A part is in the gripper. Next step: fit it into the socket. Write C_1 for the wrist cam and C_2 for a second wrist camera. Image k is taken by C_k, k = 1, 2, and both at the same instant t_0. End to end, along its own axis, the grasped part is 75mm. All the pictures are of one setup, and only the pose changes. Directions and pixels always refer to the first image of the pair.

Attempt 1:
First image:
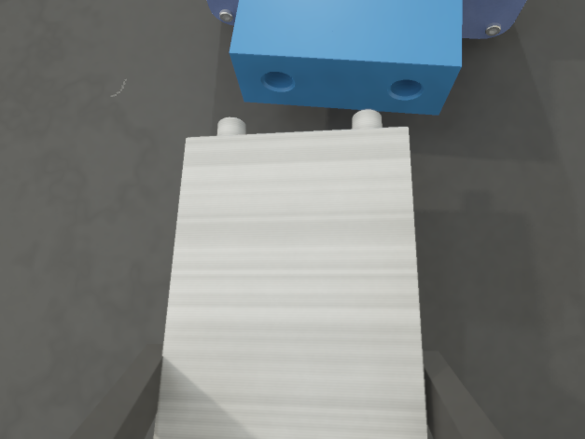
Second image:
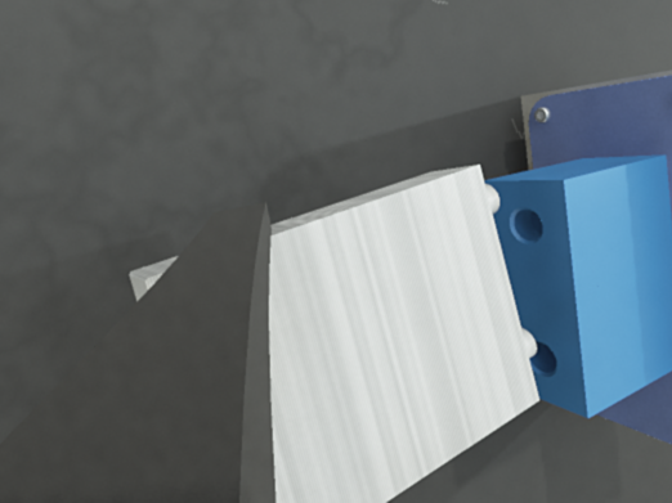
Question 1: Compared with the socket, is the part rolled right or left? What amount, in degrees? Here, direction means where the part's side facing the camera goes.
5 degrees left
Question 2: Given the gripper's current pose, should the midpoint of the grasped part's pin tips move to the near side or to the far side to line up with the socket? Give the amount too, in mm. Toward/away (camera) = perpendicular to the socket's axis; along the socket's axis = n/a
3.8 mm to the far side
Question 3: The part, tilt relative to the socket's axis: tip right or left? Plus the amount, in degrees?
5 degrees left
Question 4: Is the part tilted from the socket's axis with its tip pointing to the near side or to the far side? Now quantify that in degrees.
1 degree to the far side
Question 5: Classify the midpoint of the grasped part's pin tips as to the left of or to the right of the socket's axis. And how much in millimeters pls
9.6 mm left
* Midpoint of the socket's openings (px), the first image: x=340, y=86
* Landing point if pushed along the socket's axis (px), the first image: x=303, y=73
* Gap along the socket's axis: 12.9 mm

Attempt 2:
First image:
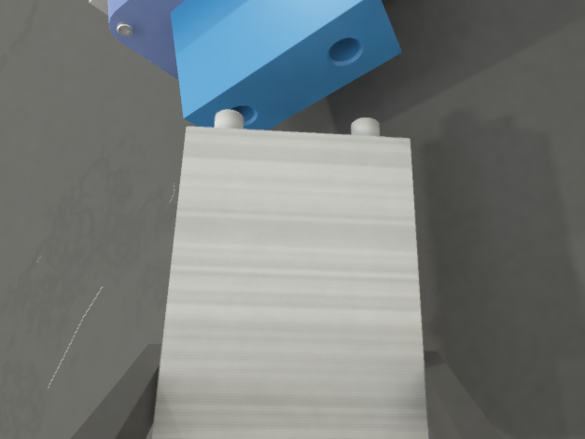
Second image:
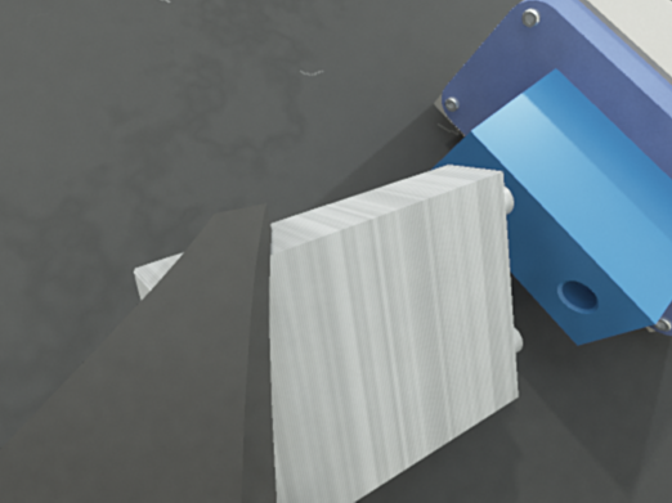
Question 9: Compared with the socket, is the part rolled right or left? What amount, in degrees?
37 degrees right
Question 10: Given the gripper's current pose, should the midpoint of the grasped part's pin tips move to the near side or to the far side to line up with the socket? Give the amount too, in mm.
2.4 mm to the far side
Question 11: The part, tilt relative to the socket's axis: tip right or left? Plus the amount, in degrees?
14 degrees right
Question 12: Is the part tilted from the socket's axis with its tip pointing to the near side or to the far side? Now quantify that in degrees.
4 degrees to the near side
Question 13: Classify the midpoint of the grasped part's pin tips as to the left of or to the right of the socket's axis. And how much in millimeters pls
0.1 mm left
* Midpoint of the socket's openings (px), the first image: x=289, y=86
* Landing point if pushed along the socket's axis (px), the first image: x=288, y=80
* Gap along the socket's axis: 12.2 mm

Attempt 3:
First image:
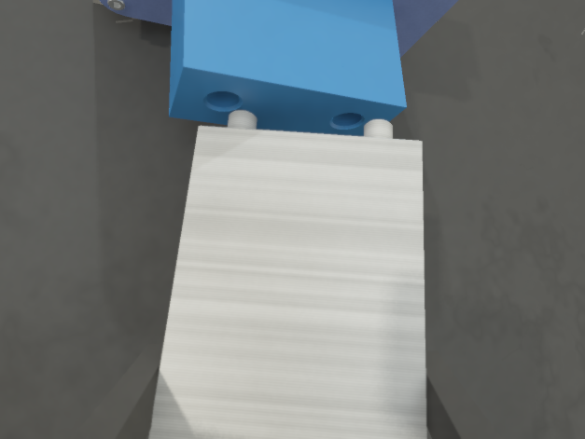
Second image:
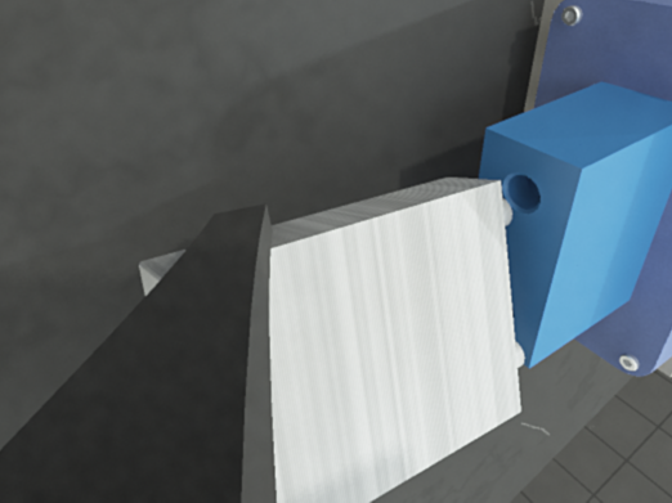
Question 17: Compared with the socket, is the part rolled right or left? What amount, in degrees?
22 degrees left
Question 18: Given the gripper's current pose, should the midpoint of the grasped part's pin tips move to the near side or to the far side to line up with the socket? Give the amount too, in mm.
0.8 mm to the far side
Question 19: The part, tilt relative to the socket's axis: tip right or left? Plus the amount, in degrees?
7 degrees right
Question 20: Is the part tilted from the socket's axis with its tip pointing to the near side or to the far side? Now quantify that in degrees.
2 degrees to the far side
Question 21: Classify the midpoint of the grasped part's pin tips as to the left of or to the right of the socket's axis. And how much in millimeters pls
5.2 mm right
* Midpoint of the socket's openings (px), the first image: x=288, y=112
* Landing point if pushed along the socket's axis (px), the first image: x=309, y=109
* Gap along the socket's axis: 3.1 mm

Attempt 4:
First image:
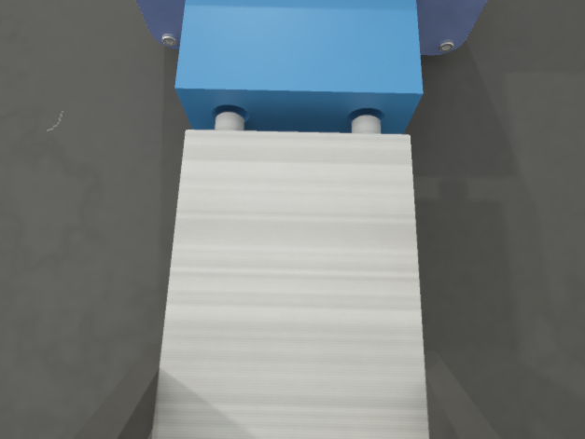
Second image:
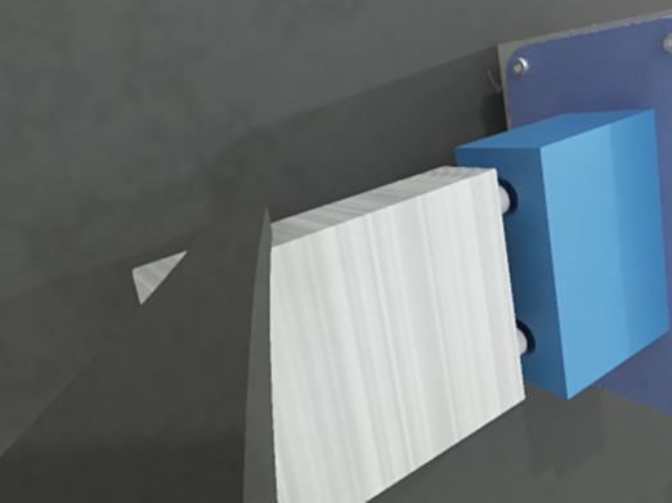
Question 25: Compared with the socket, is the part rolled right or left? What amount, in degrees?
0 degrees
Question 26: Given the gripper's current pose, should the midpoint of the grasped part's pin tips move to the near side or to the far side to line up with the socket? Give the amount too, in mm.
0.0 mm
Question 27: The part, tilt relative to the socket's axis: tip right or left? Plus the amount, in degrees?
0 degrees
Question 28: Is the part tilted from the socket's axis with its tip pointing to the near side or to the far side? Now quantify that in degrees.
0 degrees
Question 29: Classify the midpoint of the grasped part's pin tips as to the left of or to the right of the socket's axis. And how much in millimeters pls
0.0 mm
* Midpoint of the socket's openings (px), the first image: x=298, y=116
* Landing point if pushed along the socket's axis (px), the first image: x=298, y=116
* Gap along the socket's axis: 0.8 mm

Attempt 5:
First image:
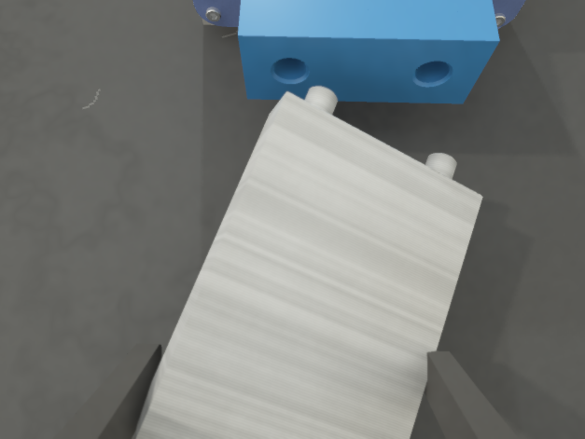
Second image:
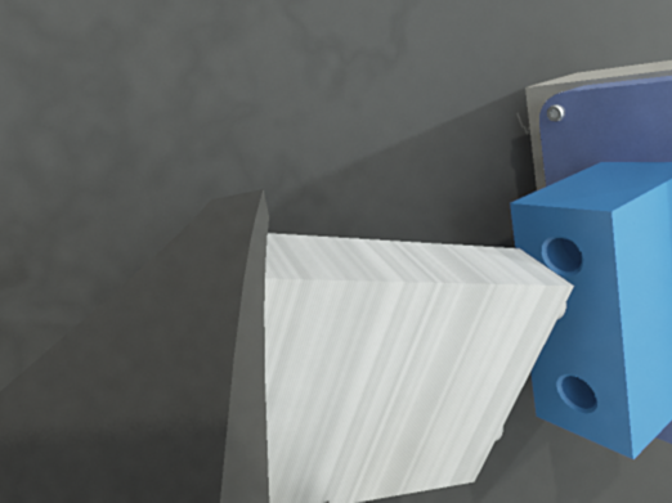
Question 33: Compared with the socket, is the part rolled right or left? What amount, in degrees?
20 degrees right
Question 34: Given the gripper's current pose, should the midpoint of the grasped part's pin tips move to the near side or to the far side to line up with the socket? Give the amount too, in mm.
5.7 mm to the near side
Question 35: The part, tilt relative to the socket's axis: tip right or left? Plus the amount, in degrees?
21 degrees right
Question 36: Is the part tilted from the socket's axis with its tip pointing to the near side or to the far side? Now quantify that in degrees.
4 degrees to the near side
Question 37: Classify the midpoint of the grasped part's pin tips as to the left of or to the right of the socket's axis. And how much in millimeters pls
4.9 mm right
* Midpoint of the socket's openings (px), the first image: x=361, y=72
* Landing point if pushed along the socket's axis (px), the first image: x=383, y=86
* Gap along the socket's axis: 11.4 mm
